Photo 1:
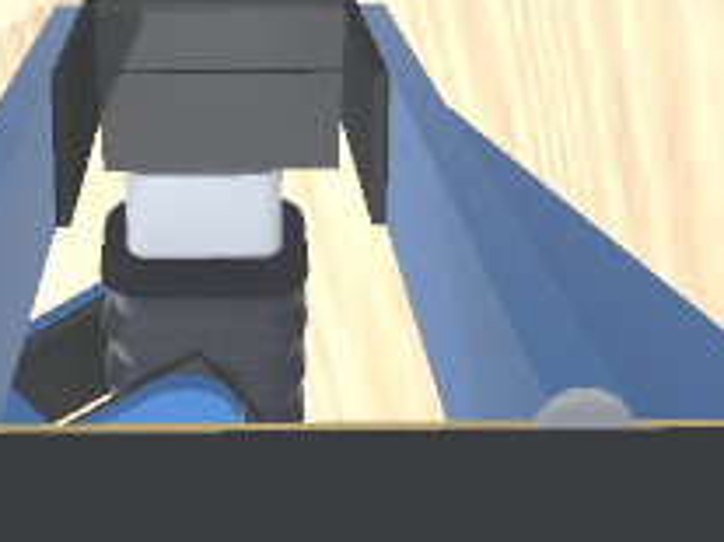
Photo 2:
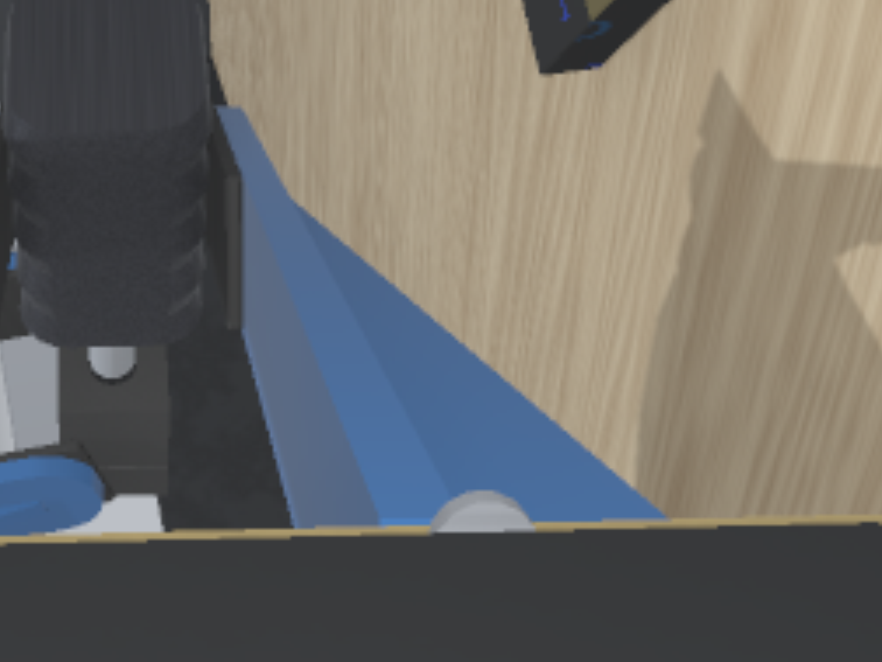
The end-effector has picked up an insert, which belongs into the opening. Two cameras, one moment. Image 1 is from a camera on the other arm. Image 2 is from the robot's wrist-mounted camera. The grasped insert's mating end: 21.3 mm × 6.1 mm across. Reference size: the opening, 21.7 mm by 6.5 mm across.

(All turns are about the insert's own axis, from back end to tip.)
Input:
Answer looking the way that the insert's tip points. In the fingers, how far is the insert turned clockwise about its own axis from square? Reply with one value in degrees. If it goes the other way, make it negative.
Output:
0
